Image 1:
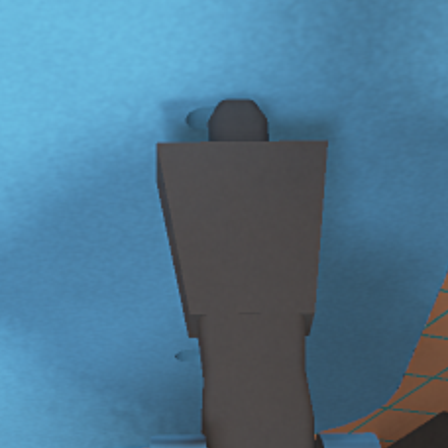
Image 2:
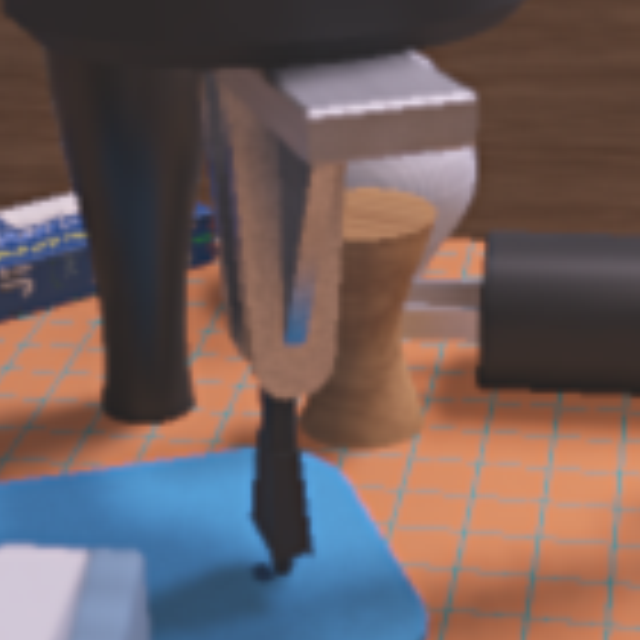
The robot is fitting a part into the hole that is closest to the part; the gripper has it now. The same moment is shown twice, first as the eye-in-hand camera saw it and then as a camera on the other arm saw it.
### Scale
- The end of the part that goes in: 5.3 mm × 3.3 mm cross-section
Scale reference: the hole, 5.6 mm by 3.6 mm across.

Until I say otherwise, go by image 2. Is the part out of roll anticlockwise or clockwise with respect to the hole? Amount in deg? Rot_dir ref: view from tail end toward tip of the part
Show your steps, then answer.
Across its tip, its midline runs from [275, 571] to [289, 569]
Matched to the hole, that would run from [275, 571] to [289, 569]
So it's rolled about 0°
=> 0 degrees
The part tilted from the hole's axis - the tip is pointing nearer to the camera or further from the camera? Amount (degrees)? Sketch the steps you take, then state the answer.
Tip at [282, 570]
20 mm back along its center line: [278, 450]
If it were straight, that would be at [281, 454]
The difference has a component of 4.3 px further from the camera
At about 3.23 px/mm, that's 4.3 / 3.23 = 1.3 mm
Its tail end leans asin(1.3 / 20) = 4° that way, so its tip points nearer to the camera
=> 4 degrees nearer
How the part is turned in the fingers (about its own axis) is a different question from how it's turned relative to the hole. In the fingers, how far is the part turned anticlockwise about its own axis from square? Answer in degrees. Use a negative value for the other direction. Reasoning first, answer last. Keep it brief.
Across its tip, its midline runs from [275, 571] to [289, 569]
Square in the fingers, that would run from [275, 571] to [289, 569]
So it's rolled about 0°
=> 0
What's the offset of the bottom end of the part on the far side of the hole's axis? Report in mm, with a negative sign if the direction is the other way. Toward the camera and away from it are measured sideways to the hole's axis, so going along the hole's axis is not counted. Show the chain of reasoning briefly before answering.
Image 2: tip at [282, 570], hole at [262, 572]
Image 1: tip at [236, 106], hole at [216, 117]
Let g be the gap along the axis, d the offset away from image 2's camera, and s the offset to the right in image 2
s ≈ 3.0 mm
In image 2 it looks 0.2 mm out along the axis: 0.85 g + 0.53 d = 0.2
In image 1 it looks 1.9 mm across the axis (right is positive): -0.93 d + 0.36 s = 1.9
Solving: g = 0.8 mm, d = -0.9 mm
=> -0.9
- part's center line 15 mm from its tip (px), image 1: [246, 253]
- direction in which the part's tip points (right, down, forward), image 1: [-0.01, -0.85, 0.53]
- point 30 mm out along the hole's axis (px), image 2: [259, 395]
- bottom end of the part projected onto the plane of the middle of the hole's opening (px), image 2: [282, 575]
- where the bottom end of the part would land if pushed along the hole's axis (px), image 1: [235, 98]
